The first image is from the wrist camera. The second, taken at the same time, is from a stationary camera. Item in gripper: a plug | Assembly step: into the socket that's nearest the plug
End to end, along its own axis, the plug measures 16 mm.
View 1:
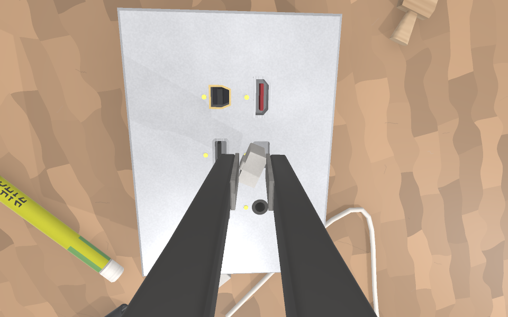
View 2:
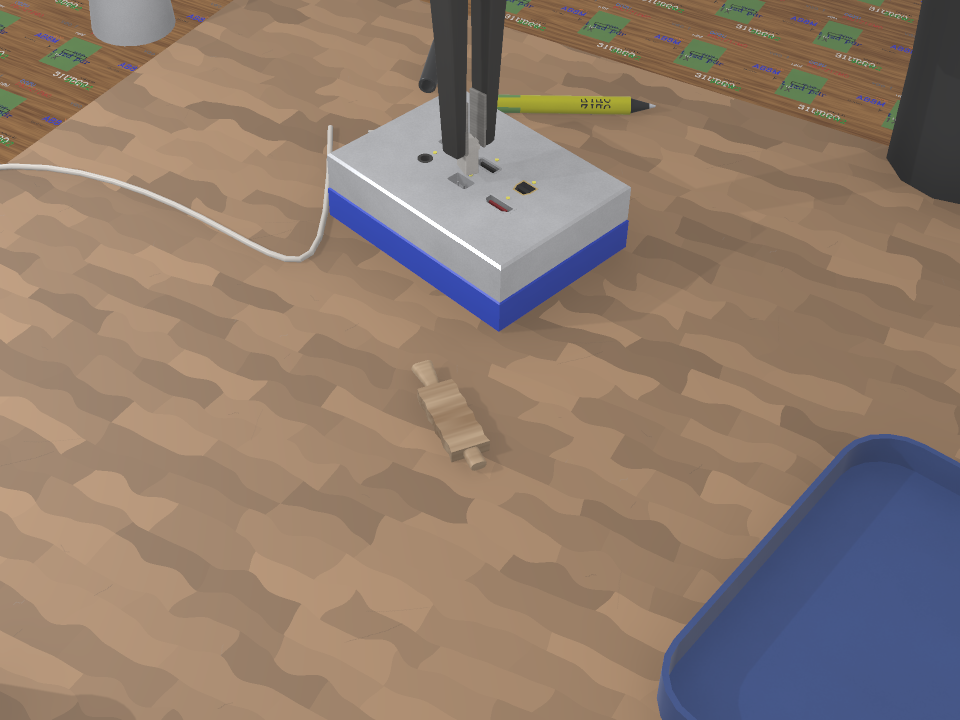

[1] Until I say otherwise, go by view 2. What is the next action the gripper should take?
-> Tilt the plug's tail end 6° toward the viewer, pivoting on its leading end. Twist it 23° anticlockwise, as seen from its tail end. Shift the plug 3.1 mm to the left and 2.6 mm toward the viewer. Then slide it straight in.
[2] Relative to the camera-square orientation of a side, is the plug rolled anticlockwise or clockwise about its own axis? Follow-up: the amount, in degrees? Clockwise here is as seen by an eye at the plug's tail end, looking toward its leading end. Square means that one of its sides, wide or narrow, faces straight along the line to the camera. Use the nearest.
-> anticlockwise, 22°
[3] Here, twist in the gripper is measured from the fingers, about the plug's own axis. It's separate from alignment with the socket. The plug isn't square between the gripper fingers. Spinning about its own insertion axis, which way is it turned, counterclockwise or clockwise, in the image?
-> clockwise
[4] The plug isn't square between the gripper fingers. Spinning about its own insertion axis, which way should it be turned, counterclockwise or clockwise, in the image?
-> counterclockwise
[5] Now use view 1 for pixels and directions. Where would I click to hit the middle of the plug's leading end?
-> [252, 157]
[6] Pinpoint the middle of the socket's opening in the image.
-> [261, 154]
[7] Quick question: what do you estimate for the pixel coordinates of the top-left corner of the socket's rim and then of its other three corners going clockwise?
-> [252, 141], [269, 141], [269, 168], [252, 168]
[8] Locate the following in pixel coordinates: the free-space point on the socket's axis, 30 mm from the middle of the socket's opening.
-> [268, 176]
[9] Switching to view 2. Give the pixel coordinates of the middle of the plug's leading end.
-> [467, 169]
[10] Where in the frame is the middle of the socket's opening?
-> [461, 180]
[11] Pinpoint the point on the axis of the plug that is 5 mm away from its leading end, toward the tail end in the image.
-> [467, 159]
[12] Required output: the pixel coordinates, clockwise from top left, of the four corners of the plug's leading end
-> [456, 164], [469, 162], [478, 173], [465, 176]
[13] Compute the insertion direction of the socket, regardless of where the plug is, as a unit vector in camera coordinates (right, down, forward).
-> [-0.02, 0.72, 0.70]
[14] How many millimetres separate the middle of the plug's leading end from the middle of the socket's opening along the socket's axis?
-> 5.0 mm
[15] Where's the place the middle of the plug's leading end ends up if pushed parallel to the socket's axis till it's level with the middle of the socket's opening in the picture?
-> [467, 177]
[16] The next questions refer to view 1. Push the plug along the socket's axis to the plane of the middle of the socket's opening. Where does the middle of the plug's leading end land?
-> [251, 154]
